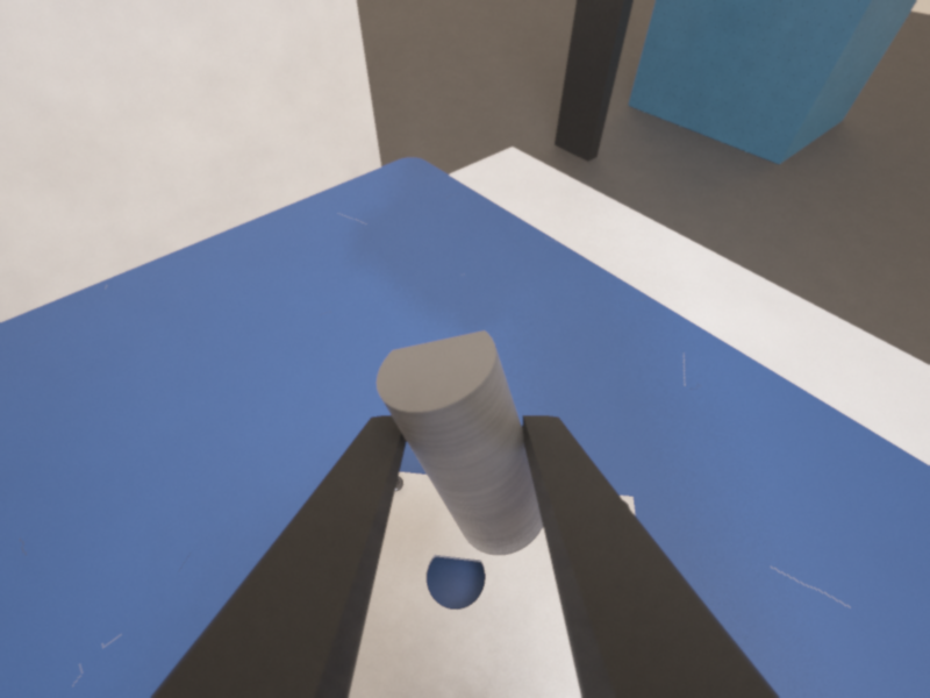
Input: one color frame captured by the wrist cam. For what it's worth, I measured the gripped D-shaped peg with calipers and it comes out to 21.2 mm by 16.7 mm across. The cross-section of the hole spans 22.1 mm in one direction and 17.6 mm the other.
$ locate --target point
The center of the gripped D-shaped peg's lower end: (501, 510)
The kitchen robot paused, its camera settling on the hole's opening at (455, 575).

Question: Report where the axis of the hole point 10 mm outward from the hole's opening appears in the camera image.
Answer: (455, 568)
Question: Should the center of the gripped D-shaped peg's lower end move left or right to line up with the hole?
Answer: left
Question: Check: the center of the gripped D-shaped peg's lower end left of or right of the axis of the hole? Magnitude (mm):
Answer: right, 12 mm
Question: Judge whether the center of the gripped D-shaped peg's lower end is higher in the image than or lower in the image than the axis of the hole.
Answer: lower
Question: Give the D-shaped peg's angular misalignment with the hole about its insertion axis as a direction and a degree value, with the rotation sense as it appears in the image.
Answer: anticlockwise 6 deg
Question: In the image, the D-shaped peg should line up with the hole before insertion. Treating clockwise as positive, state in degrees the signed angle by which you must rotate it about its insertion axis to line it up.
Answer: +6°
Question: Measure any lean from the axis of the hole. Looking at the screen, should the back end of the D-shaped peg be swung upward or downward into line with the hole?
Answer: downward
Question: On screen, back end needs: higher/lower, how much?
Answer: Lower, 9°
